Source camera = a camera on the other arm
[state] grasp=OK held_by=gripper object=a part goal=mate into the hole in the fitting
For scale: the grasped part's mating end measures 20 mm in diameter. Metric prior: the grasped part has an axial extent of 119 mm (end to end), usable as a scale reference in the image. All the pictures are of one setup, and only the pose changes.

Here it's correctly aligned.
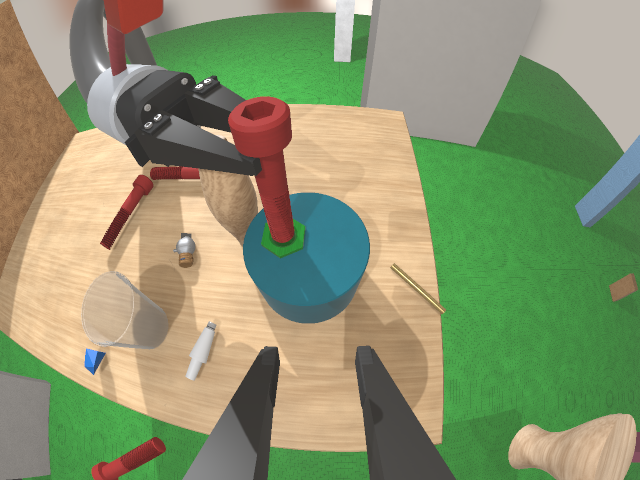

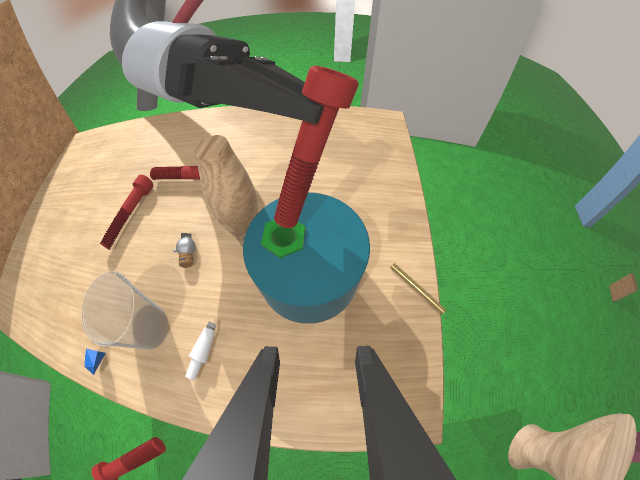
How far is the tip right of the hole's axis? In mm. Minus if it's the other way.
4.3
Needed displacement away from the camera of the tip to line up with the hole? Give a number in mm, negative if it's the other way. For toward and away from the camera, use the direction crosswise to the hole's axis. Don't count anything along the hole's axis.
-4.1
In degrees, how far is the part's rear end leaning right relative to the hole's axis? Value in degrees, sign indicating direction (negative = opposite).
21

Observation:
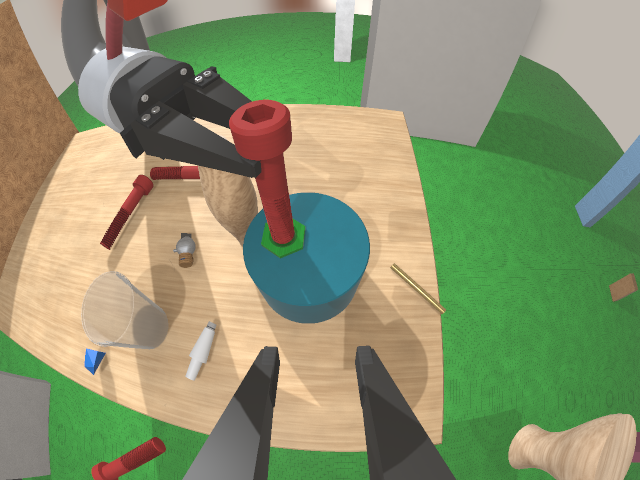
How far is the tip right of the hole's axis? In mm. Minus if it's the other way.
-0.1
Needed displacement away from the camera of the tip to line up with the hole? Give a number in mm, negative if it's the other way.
-0.1
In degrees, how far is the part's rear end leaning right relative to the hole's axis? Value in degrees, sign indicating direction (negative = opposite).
0

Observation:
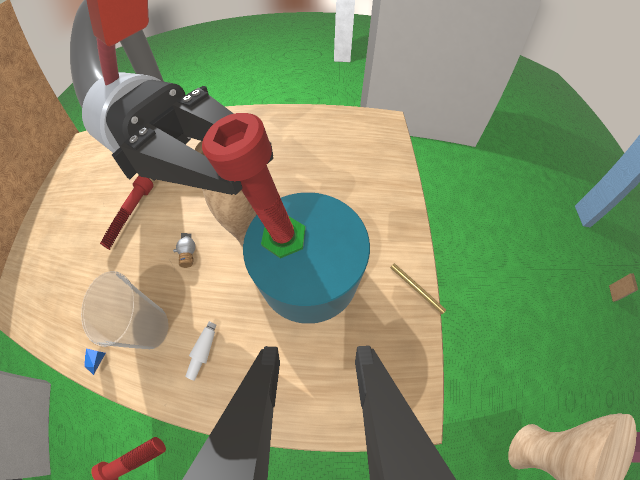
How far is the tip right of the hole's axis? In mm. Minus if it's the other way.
0.0
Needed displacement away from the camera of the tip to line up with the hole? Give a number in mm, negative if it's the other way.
0.0
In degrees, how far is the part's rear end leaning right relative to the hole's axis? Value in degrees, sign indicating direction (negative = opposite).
-7

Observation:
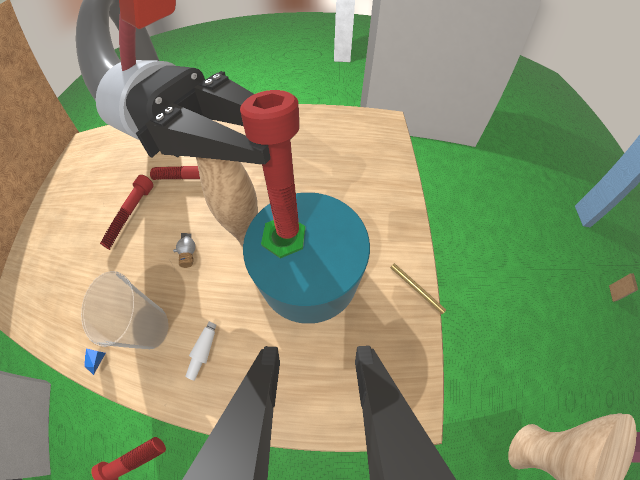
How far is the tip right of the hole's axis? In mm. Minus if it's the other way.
4.6
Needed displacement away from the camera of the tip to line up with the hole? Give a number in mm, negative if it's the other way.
-3.6
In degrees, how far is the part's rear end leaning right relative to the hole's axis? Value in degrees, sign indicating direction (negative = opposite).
1

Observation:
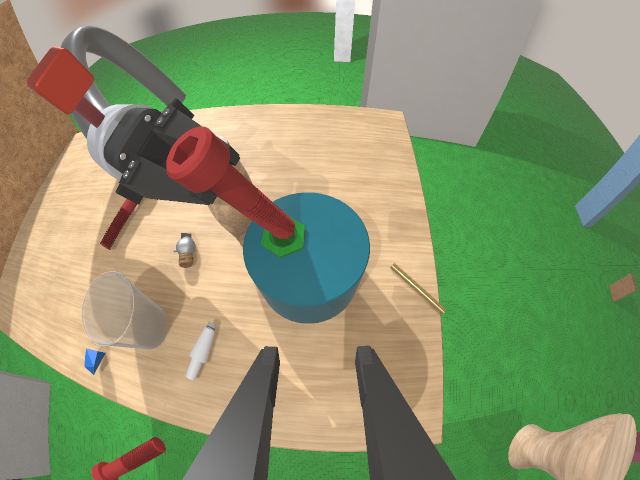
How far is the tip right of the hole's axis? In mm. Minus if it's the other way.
2.4
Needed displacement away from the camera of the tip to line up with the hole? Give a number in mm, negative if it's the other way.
-3.2
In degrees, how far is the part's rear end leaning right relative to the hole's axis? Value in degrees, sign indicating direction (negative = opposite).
-20

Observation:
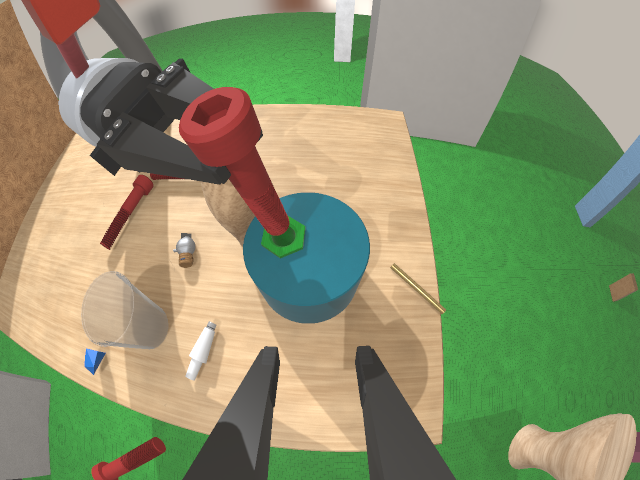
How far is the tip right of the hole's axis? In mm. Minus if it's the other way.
-2.8
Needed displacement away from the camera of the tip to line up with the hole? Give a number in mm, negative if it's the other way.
3.8
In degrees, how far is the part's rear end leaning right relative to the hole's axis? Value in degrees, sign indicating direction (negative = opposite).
-7

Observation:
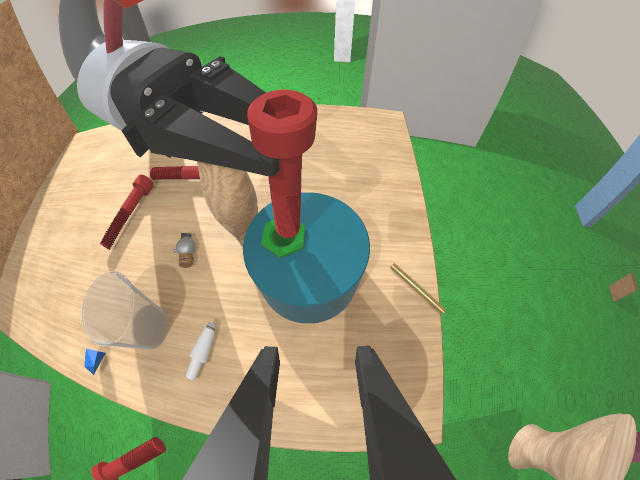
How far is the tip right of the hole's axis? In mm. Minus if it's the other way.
4.9
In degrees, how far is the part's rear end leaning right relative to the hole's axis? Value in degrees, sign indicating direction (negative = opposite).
3
